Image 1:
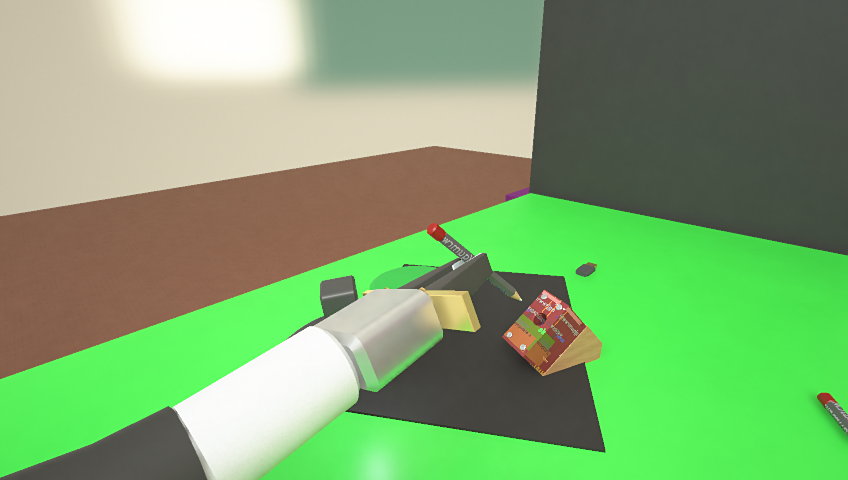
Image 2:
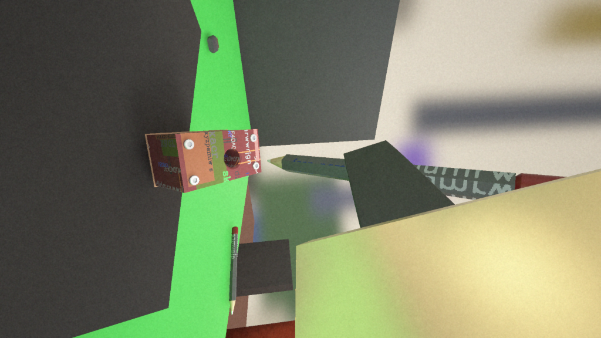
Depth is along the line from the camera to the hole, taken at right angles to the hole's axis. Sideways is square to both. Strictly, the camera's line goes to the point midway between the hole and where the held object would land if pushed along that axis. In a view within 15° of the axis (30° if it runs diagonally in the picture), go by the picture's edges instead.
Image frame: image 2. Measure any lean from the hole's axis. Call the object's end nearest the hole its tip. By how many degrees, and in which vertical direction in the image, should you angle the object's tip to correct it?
2° down

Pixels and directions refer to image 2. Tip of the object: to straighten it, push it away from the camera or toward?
Toward
